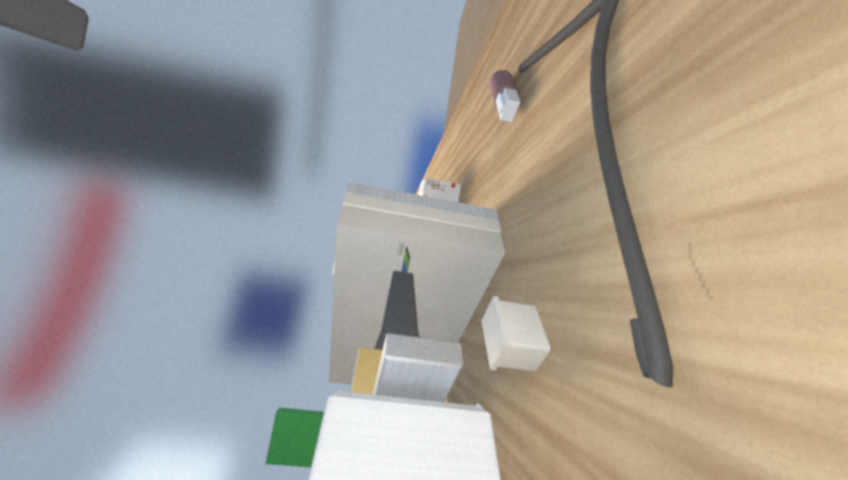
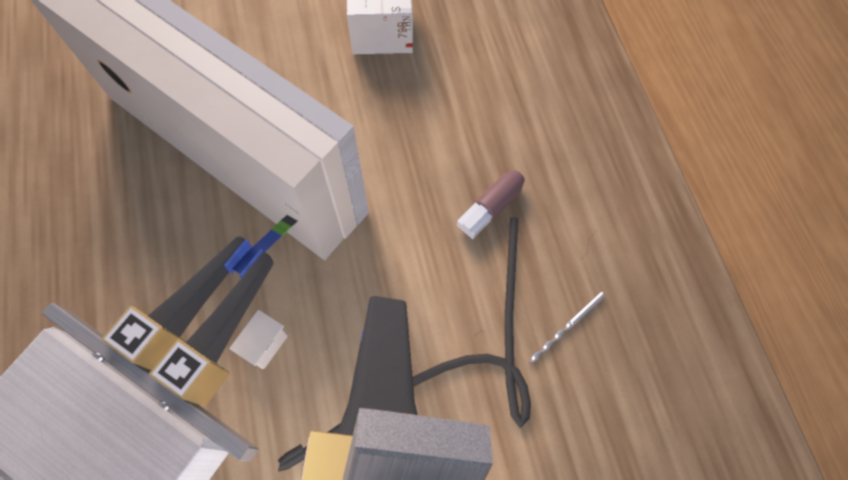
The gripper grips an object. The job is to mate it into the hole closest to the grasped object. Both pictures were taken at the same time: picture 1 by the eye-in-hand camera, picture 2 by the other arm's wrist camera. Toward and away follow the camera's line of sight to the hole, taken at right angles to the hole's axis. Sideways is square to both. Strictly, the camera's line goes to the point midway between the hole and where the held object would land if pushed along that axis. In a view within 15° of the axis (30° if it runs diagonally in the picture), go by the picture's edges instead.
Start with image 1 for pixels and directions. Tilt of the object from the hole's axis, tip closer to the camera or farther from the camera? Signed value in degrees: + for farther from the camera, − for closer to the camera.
-1
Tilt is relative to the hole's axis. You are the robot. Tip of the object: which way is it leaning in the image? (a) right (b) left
a
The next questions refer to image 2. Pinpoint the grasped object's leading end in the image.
(292, 217)
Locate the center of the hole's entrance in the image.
(291, 208)
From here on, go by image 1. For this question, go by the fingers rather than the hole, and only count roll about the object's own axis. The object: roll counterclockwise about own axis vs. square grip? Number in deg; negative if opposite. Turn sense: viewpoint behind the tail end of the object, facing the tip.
23
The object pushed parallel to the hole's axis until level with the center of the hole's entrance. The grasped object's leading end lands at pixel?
(408, 248)
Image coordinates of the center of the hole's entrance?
(400, 249)
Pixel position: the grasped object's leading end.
(408, 251)
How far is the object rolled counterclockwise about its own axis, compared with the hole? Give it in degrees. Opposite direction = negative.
23
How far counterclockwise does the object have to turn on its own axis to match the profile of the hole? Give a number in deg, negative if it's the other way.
-23
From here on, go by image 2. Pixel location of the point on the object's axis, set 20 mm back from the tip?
(260, 247)
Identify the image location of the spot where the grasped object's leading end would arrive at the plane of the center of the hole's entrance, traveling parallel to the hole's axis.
(295, 214)
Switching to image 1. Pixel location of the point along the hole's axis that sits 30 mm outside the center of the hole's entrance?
(395, 296)
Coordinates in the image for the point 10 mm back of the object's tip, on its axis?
(405, 266)
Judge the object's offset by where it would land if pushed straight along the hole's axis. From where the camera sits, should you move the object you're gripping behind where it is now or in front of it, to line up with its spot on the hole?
Behind
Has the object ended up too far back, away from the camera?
No
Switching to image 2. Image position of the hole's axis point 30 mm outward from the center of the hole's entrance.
(244, 257)
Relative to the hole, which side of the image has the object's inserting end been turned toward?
Right
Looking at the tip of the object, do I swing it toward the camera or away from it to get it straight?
Toward
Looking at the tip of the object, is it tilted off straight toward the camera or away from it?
Away
